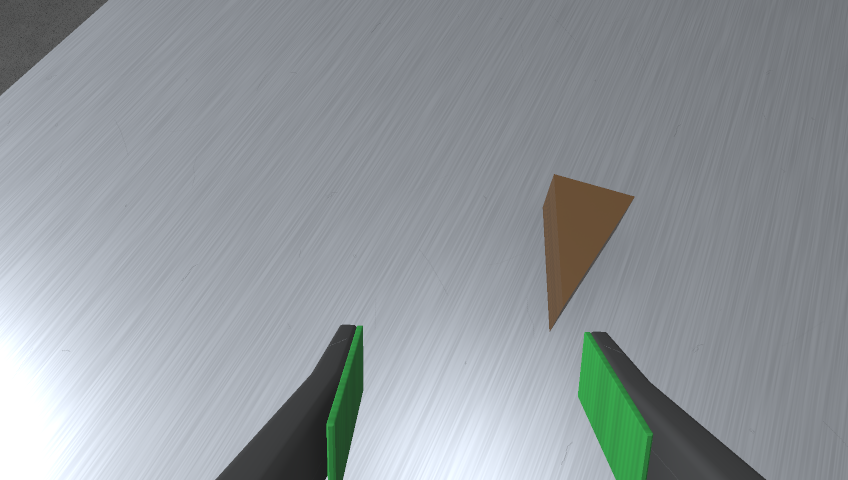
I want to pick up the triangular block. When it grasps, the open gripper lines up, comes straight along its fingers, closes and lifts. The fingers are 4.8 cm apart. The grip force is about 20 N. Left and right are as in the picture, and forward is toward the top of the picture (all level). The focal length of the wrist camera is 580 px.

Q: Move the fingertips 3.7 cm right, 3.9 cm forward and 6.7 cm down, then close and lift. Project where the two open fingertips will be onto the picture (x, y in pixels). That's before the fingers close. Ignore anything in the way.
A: (490, 310) and (625, 314)

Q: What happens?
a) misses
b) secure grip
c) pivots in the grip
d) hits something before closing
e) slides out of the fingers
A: b

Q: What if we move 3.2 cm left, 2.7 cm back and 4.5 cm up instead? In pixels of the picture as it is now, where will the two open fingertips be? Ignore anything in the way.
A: (79, 446) and (447, 457)
